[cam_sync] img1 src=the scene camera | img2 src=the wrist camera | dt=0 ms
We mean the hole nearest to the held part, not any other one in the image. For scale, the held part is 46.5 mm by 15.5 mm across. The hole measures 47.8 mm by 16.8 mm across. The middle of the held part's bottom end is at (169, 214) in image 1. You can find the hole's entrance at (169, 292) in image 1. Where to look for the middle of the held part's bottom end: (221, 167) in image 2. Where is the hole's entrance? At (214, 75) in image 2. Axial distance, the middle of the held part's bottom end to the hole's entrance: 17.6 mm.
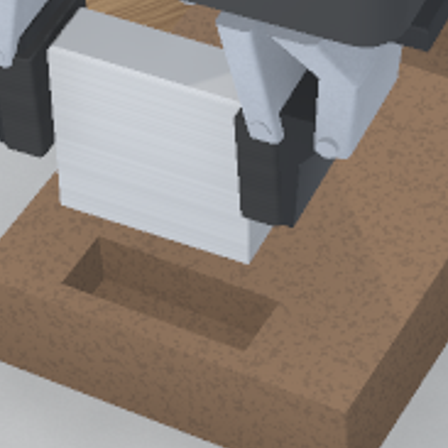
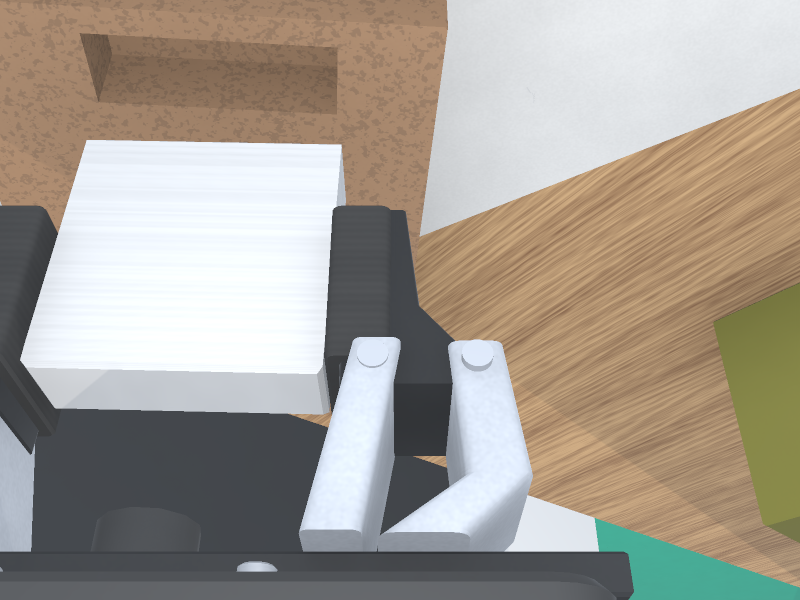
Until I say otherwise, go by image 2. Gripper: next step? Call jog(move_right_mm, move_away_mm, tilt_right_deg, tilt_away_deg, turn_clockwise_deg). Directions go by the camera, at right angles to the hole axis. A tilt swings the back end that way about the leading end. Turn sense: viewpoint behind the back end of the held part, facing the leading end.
jog(-4.3, -6.3, 1, -2, 4)
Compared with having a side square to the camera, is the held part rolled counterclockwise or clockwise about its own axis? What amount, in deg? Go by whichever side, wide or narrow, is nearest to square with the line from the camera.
Counterclockwise, 16.4°
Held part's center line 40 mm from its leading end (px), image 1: (162, 81)
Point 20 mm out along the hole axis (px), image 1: (163, 231)
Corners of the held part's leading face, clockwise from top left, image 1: (94, 167), (272, 223), (246, 263), (66, 206)
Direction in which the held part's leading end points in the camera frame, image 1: [-0.02, 0.69, 0.72]
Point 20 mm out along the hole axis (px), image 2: (200, 149)
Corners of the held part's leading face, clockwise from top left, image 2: (94, 139), (337, 144), (341, 193), (114, 189)
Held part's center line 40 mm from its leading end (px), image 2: (188, 349)
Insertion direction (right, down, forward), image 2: [0.00, -0.81, 0.58]
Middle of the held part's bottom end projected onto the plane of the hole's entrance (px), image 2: (231, 104)
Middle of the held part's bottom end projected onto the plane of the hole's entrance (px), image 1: (174, 268)
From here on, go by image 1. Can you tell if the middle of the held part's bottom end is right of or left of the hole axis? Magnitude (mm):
Right, 2 mm
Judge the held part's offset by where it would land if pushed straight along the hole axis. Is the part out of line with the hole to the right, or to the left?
right
